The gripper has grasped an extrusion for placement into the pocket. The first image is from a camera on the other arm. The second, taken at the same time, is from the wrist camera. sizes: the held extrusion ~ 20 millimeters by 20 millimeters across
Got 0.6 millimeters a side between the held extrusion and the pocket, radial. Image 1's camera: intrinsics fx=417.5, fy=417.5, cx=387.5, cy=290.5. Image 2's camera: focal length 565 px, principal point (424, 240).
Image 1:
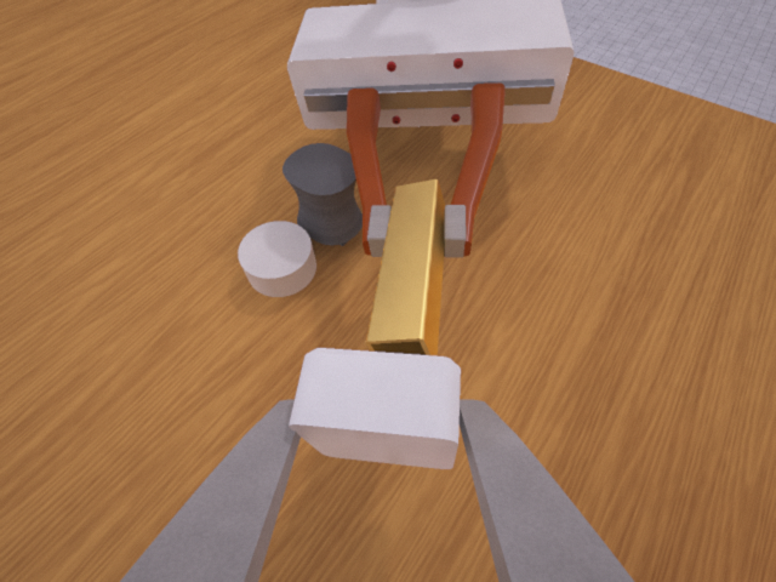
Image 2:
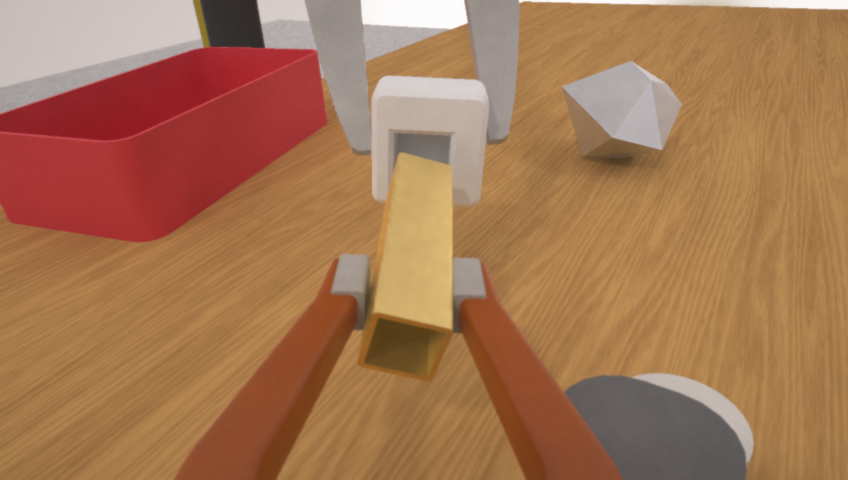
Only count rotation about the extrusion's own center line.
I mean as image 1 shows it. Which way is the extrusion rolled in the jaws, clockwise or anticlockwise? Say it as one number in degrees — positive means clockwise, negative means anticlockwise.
-13
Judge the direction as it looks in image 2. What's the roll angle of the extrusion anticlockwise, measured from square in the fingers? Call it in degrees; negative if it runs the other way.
-13
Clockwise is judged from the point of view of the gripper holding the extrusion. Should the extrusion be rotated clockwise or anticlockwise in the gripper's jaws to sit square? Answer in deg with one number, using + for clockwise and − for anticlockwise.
-13
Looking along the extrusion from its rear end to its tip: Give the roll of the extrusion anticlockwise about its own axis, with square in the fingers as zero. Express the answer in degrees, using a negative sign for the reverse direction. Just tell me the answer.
-13
